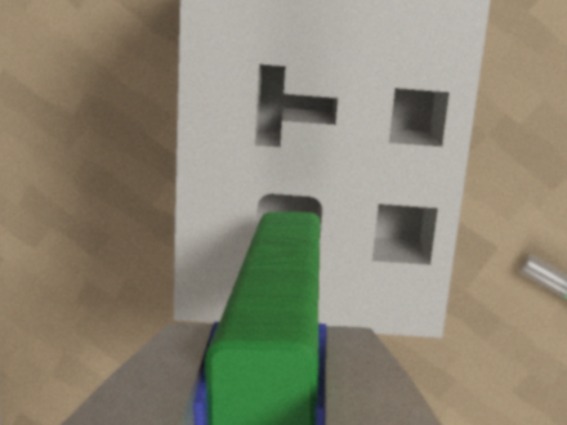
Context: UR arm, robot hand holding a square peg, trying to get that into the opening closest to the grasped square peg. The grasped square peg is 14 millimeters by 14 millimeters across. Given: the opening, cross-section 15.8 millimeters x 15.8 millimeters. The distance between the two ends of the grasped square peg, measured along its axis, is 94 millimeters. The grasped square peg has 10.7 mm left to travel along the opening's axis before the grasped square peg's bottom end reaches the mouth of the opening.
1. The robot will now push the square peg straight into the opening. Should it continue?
Not yet. Swing the square peg's rear end 5.1 deg to the far side, pivoting on its tip. Turn it 3.8 deg clockwise, as seen from its rear end. Then push it straight in.
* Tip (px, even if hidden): (289, 241)
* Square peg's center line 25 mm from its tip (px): (285, 267)
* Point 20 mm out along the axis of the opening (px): (288, 251)
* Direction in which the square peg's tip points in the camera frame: [0.01, -0.27, 0.96]
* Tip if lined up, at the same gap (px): (288, 239)
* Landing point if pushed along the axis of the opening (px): (290, 228)
